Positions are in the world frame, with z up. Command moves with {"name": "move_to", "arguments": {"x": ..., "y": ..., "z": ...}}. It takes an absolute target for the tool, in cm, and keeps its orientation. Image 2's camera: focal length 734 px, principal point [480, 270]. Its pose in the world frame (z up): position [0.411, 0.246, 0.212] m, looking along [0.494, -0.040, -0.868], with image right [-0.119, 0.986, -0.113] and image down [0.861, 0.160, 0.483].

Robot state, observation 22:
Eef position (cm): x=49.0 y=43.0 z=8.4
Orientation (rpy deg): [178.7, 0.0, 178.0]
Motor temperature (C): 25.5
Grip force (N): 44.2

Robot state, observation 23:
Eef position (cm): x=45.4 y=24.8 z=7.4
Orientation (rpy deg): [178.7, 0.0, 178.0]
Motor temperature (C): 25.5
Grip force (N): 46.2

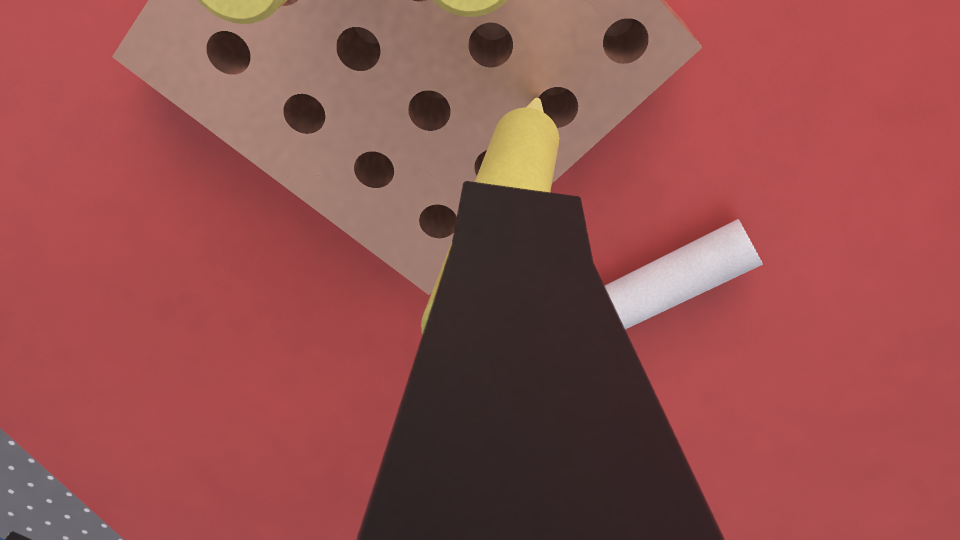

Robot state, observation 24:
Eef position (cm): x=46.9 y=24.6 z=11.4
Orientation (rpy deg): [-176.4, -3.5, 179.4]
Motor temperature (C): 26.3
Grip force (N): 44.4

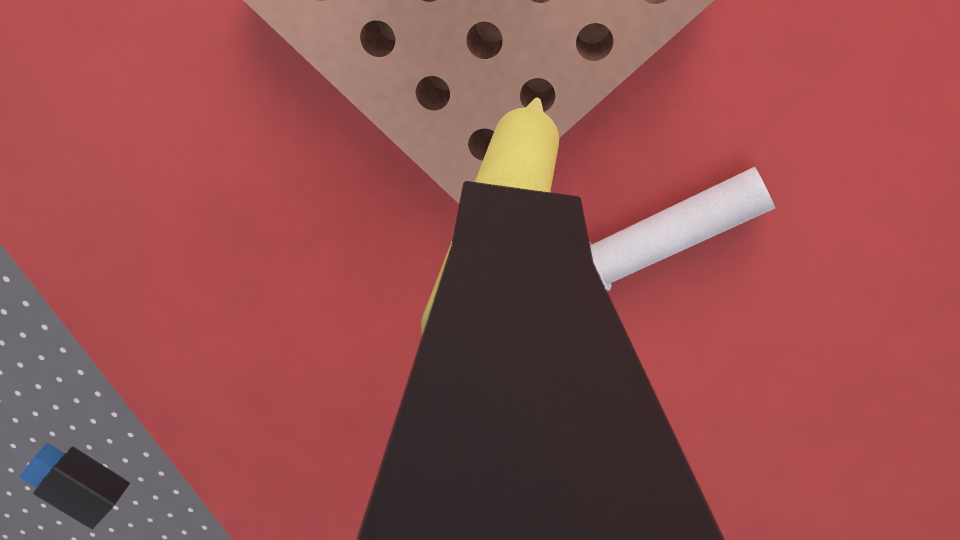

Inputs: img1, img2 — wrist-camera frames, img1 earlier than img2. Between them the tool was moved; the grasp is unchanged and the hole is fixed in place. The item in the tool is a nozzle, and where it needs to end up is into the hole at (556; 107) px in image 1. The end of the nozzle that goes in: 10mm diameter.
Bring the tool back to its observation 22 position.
{"name": "move_to", "arguments": {"x": 49.0, "y": 43.0, "z": 8.4}}
